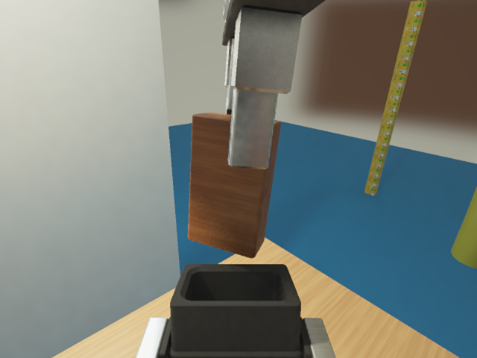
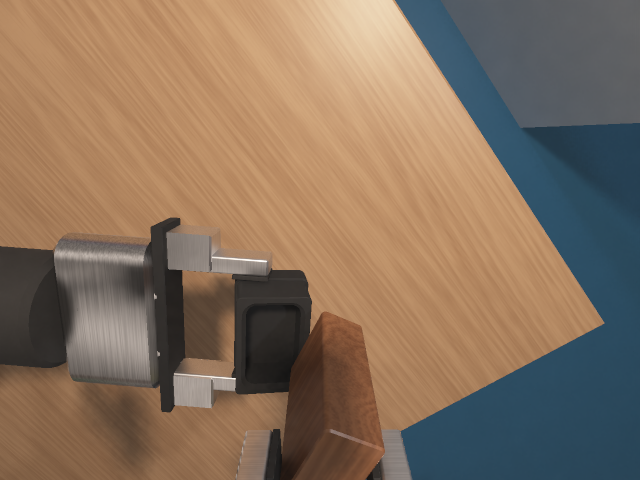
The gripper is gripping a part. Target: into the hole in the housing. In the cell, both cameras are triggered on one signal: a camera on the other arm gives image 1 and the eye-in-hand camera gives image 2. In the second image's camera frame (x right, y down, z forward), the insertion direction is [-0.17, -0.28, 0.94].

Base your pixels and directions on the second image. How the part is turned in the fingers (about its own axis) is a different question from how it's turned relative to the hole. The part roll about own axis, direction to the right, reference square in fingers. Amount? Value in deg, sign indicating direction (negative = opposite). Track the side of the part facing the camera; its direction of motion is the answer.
26
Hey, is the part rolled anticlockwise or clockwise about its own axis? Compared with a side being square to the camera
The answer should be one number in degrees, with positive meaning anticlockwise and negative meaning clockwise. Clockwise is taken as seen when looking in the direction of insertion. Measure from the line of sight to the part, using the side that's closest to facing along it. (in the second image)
-27
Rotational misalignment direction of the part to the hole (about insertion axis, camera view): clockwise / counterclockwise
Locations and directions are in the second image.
clockwise
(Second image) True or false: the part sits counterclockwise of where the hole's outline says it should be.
False.
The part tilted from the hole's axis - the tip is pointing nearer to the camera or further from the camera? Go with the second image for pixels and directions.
Nearer
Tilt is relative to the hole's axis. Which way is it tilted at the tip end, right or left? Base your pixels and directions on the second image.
right
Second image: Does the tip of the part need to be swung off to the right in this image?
No.
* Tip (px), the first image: (226, 240)
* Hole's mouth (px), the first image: (235, 281)
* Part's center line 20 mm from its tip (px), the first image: (229, 207)
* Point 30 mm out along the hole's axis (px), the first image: (235, 219)
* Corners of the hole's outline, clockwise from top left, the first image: (192, 267), (278, 267), (288, 298), (182, 298)
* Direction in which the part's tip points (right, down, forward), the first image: [-0.09, 0.94, 0.33]
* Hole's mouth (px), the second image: (272, 347)
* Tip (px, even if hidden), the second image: (325, 348)
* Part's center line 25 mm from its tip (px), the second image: (326, 386)
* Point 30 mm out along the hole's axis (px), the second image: (276, 386)
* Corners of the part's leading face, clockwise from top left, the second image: (323, 310), (361, 326), (327, 383), (291, 369)
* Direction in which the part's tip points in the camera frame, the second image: [0.01, -0.36, 0.93]
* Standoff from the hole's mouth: 11 mm
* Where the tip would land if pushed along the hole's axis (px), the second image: (321, 337)
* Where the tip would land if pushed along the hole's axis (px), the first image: (226, 258)
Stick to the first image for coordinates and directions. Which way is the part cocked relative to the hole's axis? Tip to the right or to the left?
Left
